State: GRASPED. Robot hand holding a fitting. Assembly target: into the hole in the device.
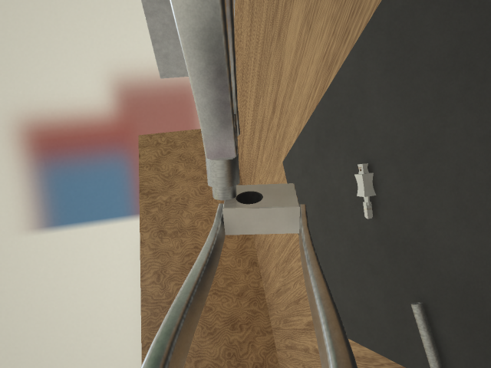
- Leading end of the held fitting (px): [224, 196]
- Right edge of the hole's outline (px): [261, 196]
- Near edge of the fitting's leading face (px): [224, 200]
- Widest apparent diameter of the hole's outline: 25 px
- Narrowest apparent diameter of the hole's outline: 12 px
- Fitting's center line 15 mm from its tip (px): [222, 169]
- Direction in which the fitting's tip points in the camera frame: [0.05, 0.97, 0.26]
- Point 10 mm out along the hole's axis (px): [248, 180]
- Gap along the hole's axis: 1 mm
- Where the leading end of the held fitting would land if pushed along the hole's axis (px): [225, 198]
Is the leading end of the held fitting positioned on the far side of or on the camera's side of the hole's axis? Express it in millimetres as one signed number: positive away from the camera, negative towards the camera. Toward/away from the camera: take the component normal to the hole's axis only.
+1
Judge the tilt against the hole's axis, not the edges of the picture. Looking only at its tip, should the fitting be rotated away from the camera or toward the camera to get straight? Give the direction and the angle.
Away from the camera, 10°
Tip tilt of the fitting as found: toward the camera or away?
As found, the tip is tilted 10° toward the camera.
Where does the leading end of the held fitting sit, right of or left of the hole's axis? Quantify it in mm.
Left, 13 mm
